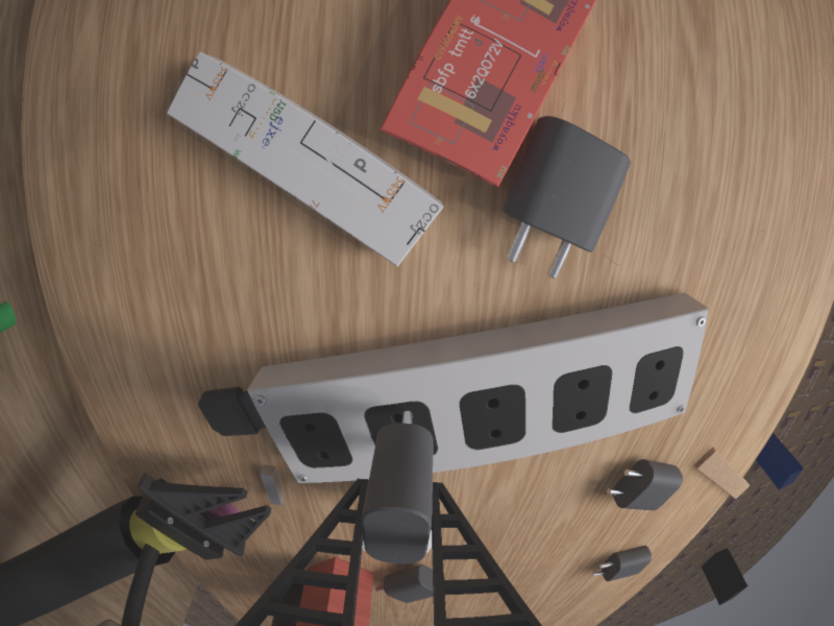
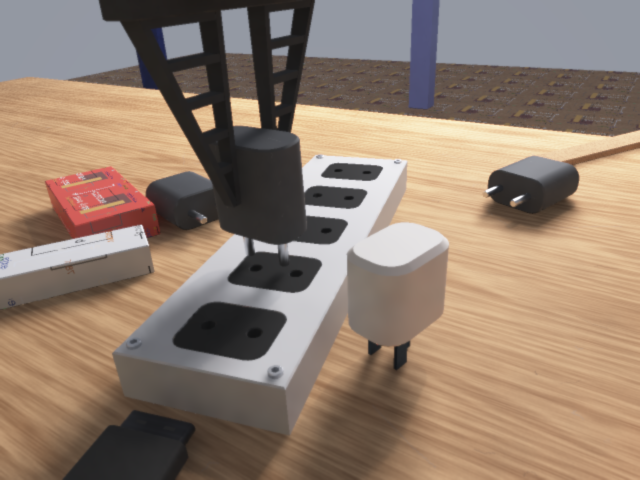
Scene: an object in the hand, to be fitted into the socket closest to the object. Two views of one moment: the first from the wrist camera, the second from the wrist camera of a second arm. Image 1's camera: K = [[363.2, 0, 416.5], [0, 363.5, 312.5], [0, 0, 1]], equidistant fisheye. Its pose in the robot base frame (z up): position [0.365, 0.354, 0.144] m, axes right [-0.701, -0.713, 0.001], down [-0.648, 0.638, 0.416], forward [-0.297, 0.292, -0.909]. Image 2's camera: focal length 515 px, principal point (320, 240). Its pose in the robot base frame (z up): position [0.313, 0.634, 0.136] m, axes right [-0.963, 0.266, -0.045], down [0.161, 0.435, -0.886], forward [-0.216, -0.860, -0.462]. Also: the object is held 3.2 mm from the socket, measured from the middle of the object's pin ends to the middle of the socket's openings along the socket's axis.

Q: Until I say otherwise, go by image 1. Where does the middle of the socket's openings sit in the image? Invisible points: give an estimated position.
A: (402, 433)
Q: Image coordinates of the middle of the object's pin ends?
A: (406, 430)
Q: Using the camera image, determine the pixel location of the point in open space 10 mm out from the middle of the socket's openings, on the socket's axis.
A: (401, 449)
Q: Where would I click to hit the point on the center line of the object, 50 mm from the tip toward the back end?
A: (397, 525)
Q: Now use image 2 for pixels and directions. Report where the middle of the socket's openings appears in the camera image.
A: (275, 270)
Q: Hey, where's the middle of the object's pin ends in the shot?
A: (267, 259)
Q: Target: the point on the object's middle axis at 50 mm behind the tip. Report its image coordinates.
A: (252, 152)
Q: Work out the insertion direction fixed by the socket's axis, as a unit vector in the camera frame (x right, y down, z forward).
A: [0.04, 0.89, 0.46]
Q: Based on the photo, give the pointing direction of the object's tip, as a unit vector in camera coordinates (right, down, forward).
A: [0.06, 0.86, 0.50]
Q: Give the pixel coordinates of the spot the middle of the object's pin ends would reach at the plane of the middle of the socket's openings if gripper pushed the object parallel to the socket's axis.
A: (267, 265)
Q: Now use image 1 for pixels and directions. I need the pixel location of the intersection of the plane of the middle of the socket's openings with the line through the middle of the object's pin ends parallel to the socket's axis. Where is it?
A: (407, 425)
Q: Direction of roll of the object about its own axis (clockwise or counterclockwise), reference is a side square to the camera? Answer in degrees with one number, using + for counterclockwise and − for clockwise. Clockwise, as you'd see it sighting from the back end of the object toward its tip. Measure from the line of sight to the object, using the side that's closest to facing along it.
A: 2
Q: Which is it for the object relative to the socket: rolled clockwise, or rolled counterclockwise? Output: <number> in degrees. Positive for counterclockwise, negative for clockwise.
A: -14
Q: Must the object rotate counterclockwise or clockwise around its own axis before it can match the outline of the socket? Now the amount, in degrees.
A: counterclockwise, 14 deg
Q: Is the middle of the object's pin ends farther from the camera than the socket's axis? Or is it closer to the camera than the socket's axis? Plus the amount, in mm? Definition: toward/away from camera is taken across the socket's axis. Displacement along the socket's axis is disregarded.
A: closer, 6 mm
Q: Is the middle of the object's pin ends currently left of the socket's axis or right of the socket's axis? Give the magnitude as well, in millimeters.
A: right, 2 mm
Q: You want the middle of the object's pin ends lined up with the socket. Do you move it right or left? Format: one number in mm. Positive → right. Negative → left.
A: -2
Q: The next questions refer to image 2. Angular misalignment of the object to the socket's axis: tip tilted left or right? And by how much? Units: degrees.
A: right, 1 deg
